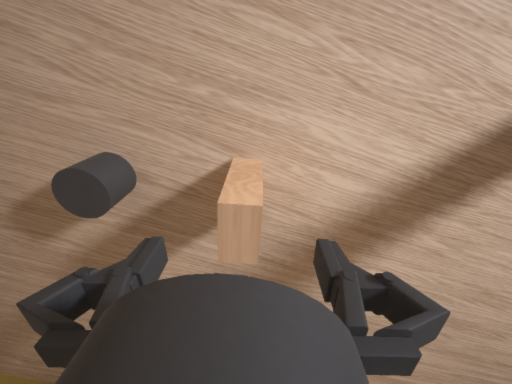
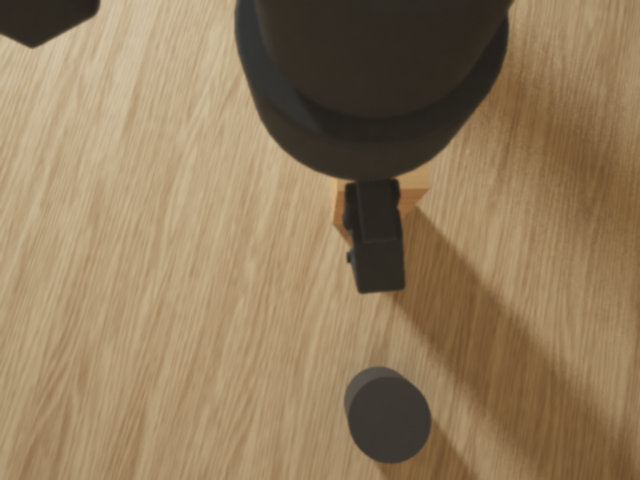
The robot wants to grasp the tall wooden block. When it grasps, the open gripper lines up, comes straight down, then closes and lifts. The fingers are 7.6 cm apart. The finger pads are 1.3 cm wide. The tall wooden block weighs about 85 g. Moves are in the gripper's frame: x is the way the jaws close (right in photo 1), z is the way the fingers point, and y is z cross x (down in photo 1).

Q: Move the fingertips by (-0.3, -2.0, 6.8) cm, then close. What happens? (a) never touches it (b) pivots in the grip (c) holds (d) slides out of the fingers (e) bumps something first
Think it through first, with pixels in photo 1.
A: Open fingertips: (191, 166) and (293, 167)
Their height above the table: 6.4 cm
Way in: clear.
Between the pads: nothing. They close 0.7 cm to the side of it.
Answer: a

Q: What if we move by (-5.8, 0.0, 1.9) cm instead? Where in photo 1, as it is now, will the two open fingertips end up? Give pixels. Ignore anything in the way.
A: (81, 225) and (208, 227)

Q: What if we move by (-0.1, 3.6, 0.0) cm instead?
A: (175, 297) and (306, 299)
